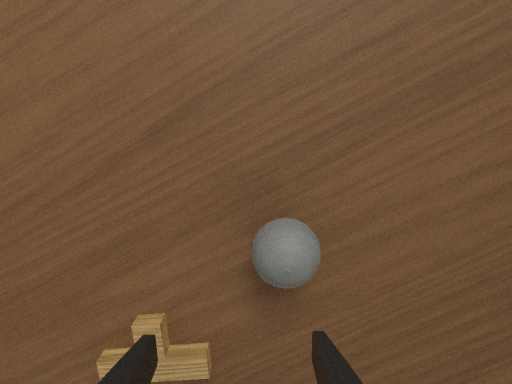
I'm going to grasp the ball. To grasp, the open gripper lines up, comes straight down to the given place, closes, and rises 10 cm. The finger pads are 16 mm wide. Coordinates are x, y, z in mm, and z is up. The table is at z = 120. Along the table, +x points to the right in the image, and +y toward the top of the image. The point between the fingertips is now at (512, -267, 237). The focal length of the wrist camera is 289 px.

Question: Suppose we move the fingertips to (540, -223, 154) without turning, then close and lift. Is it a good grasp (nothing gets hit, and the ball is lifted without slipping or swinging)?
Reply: No.

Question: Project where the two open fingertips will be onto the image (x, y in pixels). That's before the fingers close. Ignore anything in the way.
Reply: (234, 200) and (332, 198)

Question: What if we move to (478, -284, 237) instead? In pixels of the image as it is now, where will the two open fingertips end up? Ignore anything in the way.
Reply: (83, 379) and (234, 376)

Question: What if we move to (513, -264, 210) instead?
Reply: (175, 303) and (304, 300)

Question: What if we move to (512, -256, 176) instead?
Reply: (187, 260) and (293, 258)
